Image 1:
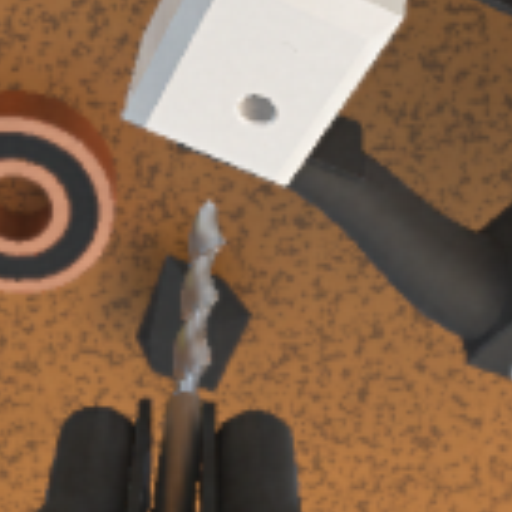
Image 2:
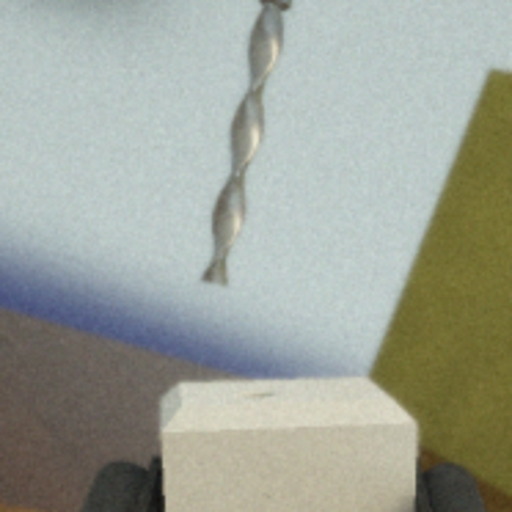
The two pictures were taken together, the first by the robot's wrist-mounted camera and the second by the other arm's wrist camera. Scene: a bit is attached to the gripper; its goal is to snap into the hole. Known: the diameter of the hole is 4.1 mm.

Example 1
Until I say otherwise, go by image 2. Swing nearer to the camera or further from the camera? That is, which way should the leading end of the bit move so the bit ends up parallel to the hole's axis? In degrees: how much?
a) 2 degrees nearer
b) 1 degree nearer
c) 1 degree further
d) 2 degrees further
d
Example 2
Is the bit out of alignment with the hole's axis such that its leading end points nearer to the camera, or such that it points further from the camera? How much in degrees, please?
nearer, 2 degrees
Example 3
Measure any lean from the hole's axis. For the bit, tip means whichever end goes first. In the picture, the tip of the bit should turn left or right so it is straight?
right
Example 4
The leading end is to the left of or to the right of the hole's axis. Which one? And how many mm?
left, 5 mm
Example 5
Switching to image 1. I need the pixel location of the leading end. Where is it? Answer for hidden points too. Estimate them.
(209, 216)
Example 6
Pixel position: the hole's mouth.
(255, 111)
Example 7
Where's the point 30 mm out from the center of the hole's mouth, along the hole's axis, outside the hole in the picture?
(214, 325)
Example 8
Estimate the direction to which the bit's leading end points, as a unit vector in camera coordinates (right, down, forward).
[0.06, -0.69, 0.72]
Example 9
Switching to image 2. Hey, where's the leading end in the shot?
(214, 283)
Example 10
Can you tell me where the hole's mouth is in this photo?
(256, 393)
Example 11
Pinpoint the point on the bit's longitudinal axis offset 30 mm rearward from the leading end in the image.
(272, 12)
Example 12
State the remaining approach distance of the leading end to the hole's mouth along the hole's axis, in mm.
13 mm
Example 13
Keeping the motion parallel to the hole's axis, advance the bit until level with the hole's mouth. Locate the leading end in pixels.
(217, 392)
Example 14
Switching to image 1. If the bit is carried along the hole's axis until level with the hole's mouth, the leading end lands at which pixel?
(227, 131)
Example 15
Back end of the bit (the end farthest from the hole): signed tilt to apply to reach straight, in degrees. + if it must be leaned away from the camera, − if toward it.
14°
